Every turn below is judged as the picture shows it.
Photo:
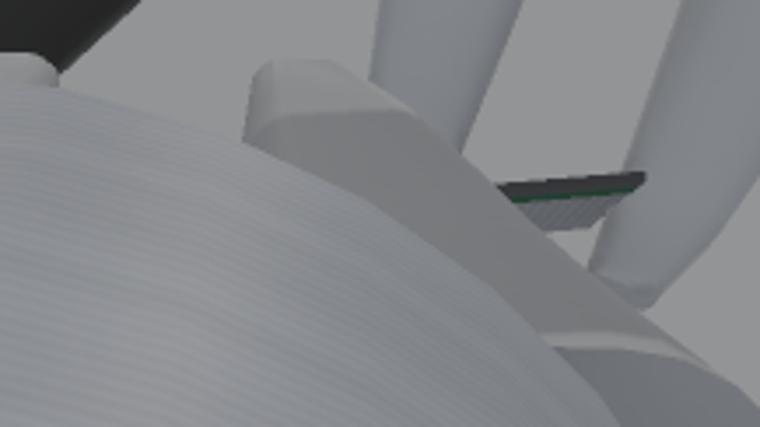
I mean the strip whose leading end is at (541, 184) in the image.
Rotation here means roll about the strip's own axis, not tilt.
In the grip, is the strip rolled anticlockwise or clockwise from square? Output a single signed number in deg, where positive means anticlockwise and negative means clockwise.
+27

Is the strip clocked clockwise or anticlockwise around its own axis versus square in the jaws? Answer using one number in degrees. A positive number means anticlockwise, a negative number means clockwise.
+27
